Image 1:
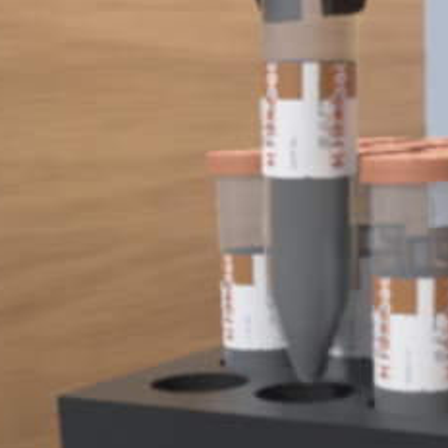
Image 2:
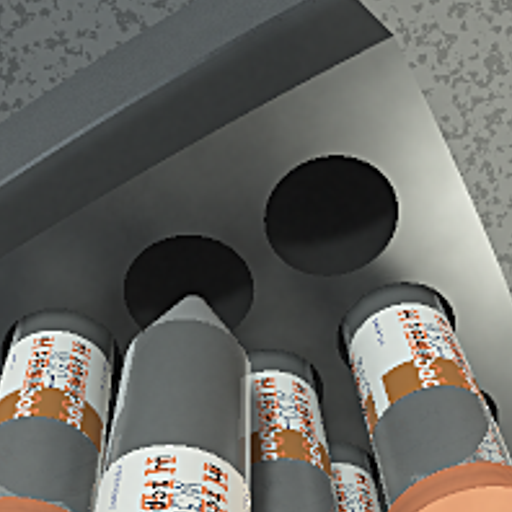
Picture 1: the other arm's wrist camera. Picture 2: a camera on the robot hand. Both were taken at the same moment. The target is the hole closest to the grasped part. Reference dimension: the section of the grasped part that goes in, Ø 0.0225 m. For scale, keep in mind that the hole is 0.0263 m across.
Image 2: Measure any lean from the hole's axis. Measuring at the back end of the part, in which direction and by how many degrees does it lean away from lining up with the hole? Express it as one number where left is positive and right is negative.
+3.6°
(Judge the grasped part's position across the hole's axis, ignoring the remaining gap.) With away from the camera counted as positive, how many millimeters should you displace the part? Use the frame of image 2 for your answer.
-2.0 mm
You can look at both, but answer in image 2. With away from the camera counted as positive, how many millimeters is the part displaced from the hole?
2.0 mm
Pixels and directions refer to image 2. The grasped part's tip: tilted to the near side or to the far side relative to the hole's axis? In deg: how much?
0.0°
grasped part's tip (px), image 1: [311, 380]
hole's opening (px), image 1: [305, 391]
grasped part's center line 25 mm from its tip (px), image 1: [310, 281]
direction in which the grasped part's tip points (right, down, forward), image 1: [0.01, 0.95, 0.30]
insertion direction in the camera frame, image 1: [0.04, 0.97, 0.25]
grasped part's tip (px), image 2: [193, 307]
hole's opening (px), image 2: [188, 292]
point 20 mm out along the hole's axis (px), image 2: [189, 352]
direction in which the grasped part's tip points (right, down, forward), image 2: [0.05, -0.59, 0.80]
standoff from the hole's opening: 2.6 mm
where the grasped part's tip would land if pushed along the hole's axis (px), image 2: [193, 300]
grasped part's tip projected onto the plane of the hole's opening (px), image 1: [311, 390]
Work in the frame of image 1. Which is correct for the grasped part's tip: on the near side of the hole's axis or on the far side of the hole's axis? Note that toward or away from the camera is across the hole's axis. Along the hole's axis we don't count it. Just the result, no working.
far side
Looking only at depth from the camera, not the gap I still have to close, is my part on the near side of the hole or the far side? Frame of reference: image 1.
It's on the far side.
